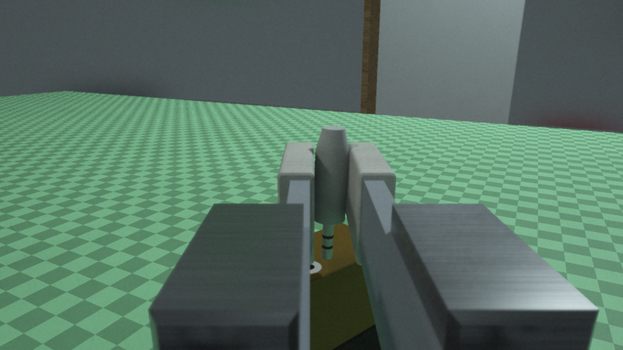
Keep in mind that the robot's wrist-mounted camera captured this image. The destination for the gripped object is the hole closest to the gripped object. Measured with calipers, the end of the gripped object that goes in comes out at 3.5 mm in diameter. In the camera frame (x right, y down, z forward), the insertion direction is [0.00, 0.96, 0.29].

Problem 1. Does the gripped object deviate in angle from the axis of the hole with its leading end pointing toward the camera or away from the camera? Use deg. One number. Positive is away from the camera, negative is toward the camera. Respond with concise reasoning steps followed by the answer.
If it were straight, the gripped object would be seen about 61° from end-on
It's seen about 61° from end-on
Its top leans 61 - 61 = 0°
Answer: 0

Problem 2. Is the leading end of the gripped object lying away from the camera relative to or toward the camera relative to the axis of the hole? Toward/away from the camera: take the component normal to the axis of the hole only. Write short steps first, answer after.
Leading end at (326, 258), hole at (308, 267)
Gap along the axis ≈ 4.2 mm
Pushed straight in, it lands at (326, 270)
Its miss has a component of 3.0 px toward the camera
Scale that way ≈ 1.58 px/mm
Offset = 3.0 / 1.58 = 1.9 mm
Answer: Toward
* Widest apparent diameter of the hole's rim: 12 px
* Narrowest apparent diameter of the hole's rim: 6 px
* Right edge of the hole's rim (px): (314, 267)
